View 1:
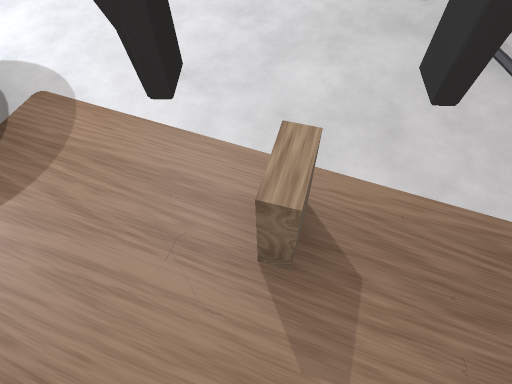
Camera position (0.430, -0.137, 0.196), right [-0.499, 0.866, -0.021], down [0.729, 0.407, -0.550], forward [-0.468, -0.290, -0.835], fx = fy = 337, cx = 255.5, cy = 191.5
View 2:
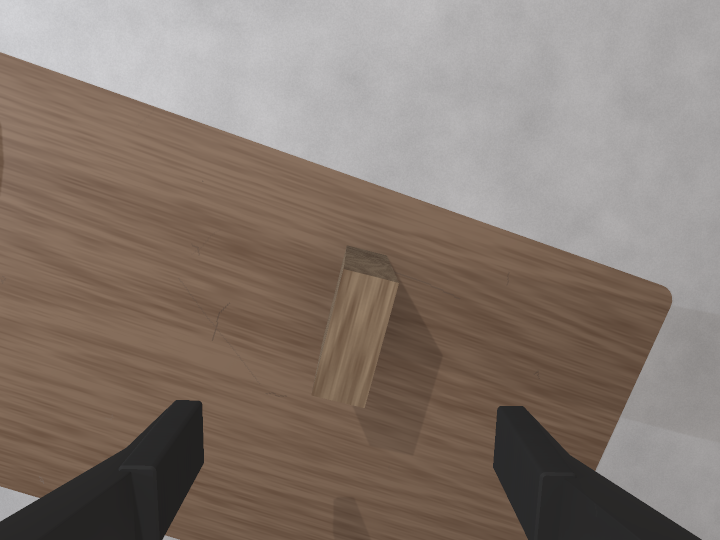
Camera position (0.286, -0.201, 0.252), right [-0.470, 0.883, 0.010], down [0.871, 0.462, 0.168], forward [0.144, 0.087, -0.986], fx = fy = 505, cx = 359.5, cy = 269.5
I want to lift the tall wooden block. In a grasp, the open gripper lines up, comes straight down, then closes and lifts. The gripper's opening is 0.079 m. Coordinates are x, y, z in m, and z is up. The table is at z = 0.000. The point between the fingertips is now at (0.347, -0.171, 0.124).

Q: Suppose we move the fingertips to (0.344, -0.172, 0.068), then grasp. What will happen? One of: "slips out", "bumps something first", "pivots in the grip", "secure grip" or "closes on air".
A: secure grip

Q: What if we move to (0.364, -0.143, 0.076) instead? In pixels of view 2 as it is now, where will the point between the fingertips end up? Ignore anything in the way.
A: (395, 443)

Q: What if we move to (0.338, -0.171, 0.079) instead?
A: (361, 353)

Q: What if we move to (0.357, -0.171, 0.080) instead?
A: (335, 397)

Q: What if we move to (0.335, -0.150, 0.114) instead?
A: (430, 414)

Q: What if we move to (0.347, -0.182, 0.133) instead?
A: (311, 433)

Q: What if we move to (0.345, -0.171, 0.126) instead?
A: (350, 430)

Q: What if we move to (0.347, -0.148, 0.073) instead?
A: (404, 394)
